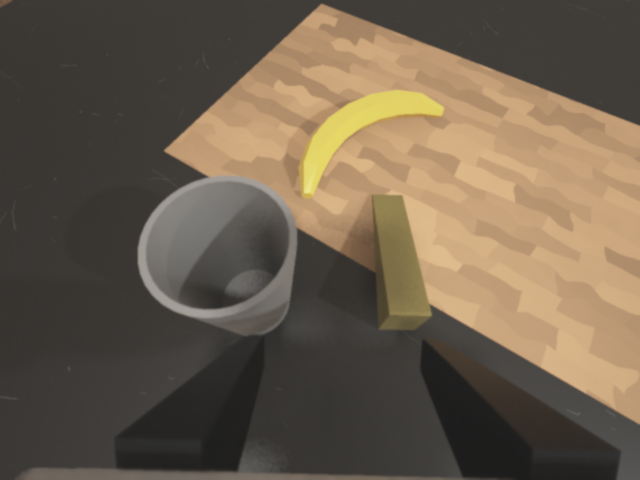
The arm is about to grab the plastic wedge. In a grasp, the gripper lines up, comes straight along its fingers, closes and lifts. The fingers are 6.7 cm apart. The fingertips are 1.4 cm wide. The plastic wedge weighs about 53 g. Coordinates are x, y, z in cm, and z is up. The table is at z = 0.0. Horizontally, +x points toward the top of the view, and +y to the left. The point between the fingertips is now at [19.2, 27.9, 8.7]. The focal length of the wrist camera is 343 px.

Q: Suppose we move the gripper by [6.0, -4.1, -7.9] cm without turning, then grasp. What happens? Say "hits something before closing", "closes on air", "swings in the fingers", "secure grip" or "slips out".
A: secure grip
